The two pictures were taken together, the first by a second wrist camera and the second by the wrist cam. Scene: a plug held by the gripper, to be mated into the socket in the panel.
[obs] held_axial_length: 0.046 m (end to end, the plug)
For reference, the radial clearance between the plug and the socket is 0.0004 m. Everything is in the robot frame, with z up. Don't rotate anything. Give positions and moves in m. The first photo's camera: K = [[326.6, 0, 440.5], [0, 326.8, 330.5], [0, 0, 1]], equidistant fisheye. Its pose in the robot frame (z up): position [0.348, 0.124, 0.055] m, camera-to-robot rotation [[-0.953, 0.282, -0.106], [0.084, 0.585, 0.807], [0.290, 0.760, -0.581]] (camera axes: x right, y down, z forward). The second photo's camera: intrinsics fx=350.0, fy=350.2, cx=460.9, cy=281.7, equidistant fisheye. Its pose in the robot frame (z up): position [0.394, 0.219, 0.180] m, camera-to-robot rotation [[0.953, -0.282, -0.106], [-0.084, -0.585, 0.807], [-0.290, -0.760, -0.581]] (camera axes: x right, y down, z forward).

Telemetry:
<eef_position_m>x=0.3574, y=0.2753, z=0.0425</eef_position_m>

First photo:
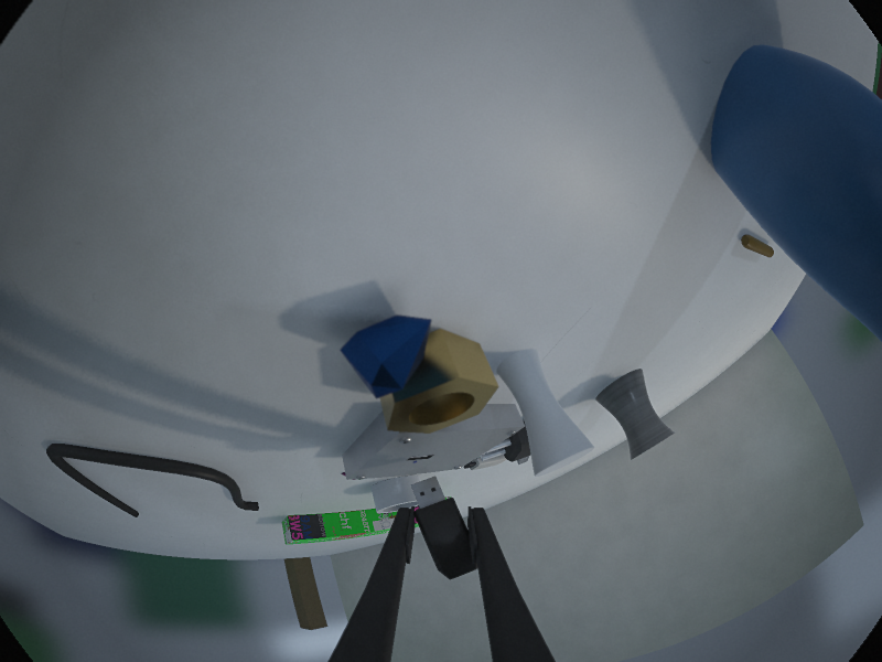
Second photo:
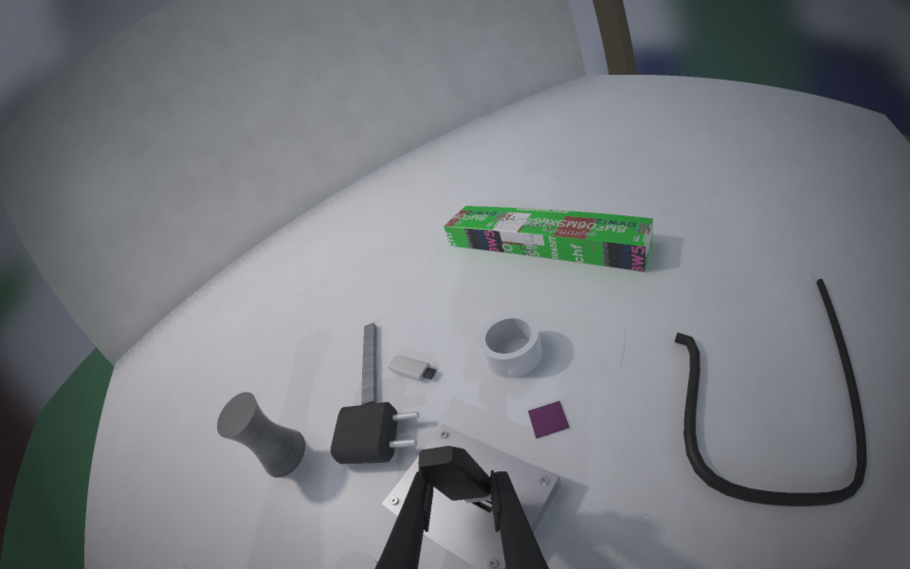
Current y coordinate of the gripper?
0.2753
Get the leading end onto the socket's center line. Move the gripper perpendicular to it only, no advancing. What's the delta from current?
x=-0.0018, y=0.0007, z=0.0000
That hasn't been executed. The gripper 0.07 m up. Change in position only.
x=0.0000, y=0.0000, z=0.0700
